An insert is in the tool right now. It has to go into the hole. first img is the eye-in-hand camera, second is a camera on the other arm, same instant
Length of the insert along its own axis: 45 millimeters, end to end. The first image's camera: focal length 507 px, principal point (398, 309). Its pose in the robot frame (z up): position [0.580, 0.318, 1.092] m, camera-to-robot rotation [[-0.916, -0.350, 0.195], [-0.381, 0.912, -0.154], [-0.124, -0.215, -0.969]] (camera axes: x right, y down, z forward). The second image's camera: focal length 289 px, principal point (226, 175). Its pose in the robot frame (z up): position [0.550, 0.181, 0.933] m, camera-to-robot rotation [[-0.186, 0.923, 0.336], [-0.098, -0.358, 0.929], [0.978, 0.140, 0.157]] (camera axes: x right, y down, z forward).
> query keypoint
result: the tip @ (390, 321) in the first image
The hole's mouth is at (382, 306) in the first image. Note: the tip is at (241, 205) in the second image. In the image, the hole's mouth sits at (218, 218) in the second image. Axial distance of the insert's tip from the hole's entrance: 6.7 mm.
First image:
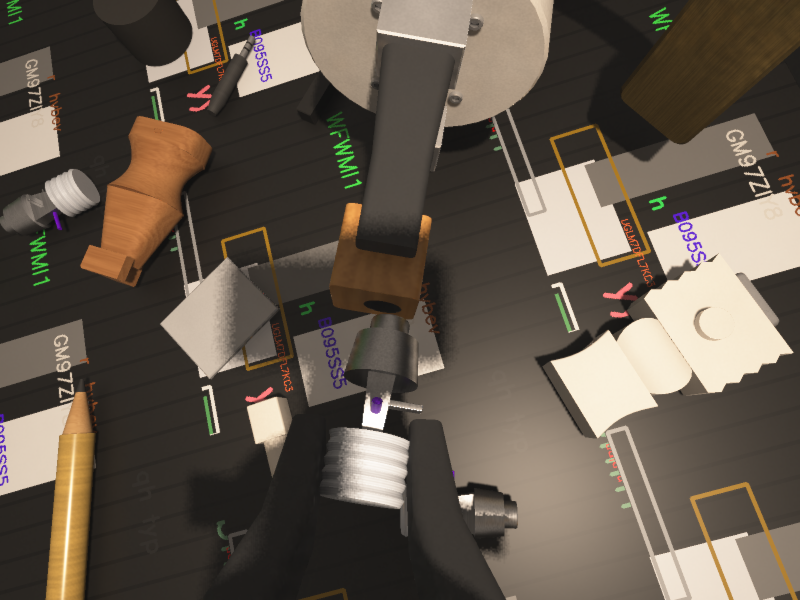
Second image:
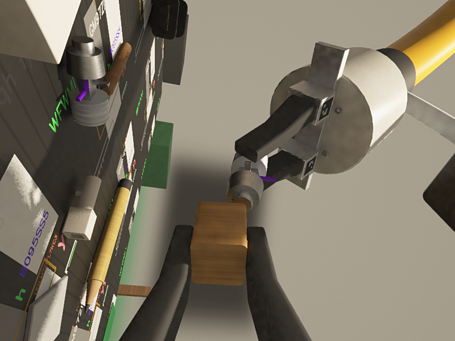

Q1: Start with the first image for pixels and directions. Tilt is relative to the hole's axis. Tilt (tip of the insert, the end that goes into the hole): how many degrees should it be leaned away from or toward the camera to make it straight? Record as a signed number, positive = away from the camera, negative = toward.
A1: -8°
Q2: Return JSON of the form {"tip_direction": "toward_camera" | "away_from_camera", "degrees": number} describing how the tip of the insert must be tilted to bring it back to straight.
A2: {"tip_direction": "toward_camera", "degrees": 8}
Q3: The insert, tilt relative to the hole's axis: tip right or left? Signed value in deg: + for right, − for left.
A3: 0
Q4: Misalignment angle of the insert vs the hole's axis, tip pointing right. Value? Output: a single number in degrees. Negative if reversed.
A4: 0
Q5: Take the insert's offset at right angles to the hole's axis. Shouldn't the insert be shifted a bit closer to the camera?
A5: No
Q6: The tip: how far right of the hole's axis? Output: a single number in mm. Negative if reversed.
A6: 2.9
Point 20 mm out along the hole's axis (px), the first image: (370, 376)
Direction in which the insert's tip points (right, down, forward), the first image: [0.15, -0.90, 0.41]
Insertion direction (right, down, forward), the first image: [0.16, -0.95, 0.28]
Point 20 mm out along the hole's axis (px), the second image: (220, 192)
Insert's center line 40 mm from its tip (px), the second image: (250, 162)
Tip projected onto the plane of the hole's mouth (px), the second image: (241, 214)
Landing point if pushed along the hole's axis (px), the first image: (394, 297)
